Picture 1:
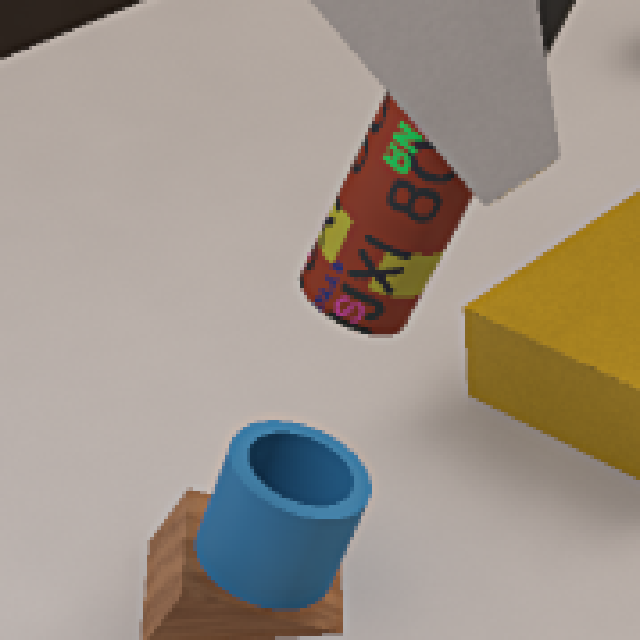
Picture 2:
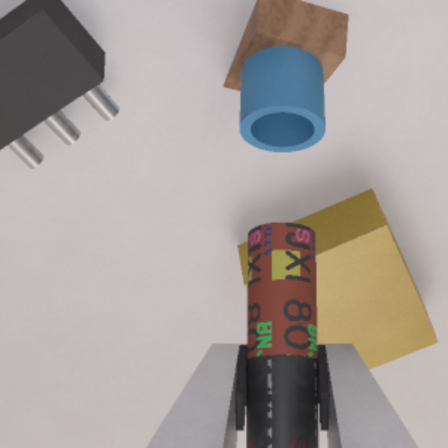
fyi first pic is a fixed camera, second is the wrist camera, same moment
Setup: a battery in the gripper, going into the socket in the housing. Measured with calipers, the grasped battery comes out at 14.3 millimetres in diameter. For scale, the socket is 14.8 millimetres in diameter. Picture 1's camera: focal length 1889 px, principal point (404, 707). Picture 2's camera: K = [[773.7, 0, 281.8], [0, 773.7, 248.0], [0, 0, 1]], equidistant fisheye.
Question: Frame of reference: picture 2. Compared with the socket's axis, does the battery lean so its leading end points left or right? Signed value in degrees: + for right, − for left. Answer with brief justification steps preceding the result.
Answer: Leading end at (281, 232)
30 mm back along its center line: (282, 373)
If it were straight, that would be at (281, 370)
The difference has a component of 0.5 px right
At about 5.04 px/mm, that's 0.5 / 5.04 = 0.1 mm
Its tail end leans asin(0.1 / 30) = 0° that way
Answer: 0
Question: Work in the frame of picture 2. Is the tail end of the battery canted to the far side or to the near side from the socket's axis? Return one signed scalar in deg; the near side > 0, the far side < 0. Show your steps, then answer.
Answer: Leading end at (281, 232)
30 mm back along its center line: (282, 373)
If it were straight, that would be at (281, 370)
The difference has a component of 3.6 px to the far side
At about 1.3 px/mm, that's 3.6 / 1.3 = 2.8 mm
Its tail end leans asin(2.8 / 30) = 5° that way, so its leading end points to the near side
Answer: -5
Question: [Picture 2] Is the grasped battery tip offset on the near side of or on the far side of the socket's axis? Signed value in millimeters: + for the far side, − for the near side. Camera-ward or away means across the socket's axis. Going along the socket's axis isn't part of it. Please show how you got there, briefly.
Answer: Picture 2: leading end at (281, 232), socket at (282, 130)
Picture 1: leading end at (352, 302), socket at (301, 468)
Let g be the gap along the axis, d the offset away from picture 2's camera, and s the offset to the right in picture 2
s ≈ -0.1 mm
In picture 2 it looks 21.6 mm out along the axis: 0.84 g + 0.54 d = 21.6
In picture 1 it looks -1.9 mm across the axis (right is positive): 0.8 d - 0.6 s = -1.9
Solving: g = 27.3 mm, d = -2.4 mm
Answer: -2.4
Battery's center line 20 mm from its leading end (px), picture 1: (421, 163)
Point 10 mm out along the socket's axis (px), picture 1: (324, 410)
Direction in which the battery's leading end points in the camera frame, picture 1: [-0.42, 0.68, 0.60]
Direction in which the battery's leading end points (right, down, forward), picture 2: [0.00, -0.95, 0.32]
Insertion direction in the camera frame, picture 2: [0.00, -0.91, 0.41]
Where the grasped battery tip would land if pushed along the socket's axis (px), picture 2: (281, 124)
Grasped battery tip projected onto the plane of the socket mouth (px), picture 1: (285, 469)
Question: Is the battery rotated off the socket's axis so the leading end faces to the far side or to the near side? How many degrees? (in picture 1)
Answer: Near side, 3 degrees
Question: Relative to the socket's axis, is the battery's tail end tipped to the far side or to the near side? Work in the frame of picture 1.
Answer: Far side
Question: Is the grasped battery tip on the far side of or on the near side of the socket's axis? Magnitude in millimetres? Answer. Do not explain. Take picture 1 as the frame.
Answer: Near side, 1.6 mm
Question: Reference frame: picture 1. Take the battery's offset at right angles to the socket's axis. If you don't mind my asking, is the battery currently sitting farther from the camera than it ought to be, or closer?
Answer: closer
